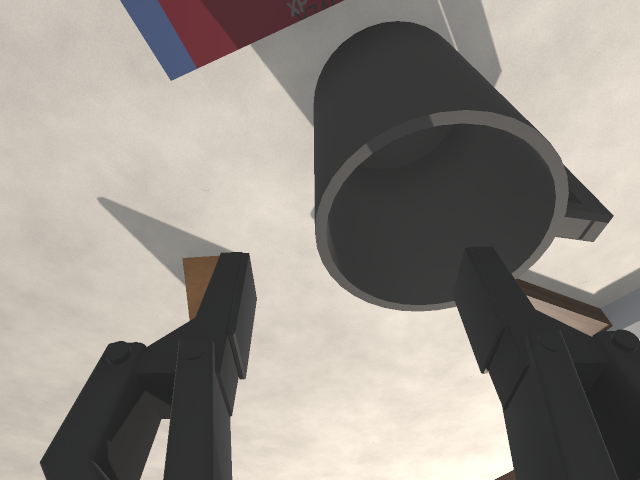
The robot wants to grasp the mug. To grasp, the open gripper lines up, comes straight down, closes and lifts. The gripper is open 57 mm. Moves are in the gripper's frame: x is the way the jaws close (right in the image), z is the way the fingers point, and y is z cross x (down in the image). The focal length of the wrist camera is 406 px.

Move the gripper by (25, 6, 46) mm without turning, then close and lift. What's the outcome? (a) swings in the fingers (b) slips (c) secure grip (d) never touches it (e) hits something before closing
e
